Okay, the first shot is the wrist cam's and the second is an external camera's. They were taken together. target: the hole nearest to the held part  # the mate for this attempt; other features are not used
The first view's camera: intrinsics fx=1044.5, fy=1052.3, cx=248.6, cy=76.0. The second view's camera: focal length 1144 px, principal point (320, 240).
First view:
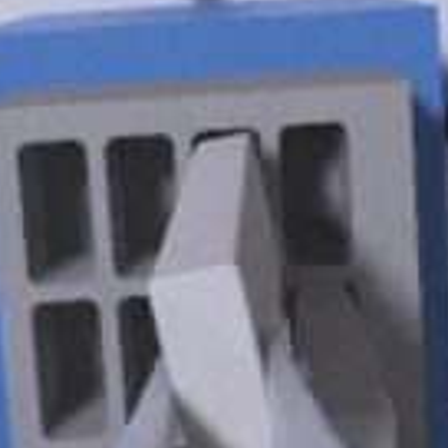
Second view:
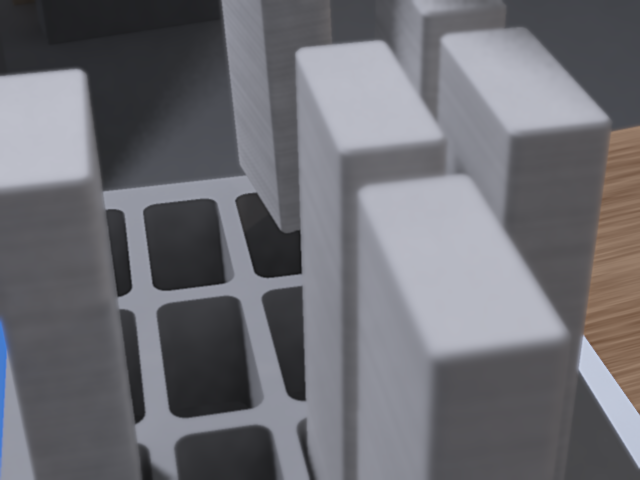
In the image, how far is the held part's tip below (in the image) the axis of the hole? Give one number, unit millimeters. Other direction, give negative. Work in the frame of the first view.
-1.4
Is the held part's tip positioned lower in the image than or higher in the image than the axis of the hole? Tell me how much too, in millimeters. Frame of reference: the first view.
Higher, 1.4 mm
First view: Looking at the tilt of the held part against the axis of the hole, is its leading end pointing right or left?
Right
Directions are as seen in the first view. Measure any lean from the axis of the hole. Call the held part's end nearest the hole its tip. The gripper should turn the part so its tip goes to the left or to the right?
So the tip goes to the left.
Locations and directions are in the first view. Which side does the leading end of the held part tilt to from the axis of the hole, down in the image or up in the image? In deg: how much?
Up, 1.5°
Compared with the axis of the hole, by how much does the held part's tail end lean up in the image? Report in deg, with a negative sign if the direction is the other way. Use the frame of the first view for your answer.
-1.5
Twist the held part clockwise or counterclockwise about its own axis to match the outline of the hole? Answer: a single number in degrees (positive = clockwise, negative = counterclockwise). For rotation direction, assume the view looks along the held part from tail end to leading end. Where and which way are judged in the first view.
9.0
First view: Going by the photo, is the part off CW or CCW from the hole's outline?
It's off 9.0° CCW.
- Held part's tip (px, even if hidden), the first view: (238, 202)
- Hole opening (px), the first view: (230, 201)
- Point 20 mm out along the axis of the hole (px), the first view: (230, 224)
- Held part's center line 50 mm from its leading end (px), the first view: (228, 283)
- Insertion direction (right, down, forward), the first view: [-0.02, -0.11, 0.99]
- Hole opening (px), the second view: (282, 230)
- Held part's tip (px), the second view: (288, 190)
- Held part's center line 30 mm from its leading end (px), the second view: (276, 45)
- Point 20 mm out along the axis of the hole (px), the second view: (278, 137)
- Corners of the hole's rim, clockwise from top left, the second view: (233, 194), (305, 186), (336, 269), (256, 280)
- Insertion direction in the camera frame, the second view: [0.02, 0.84, 0.54]
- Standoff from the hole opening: 7.8 mm
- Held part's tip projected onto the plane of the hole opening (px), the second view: (289, 225)
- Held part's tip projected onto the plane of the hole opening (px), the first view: (237, 194)
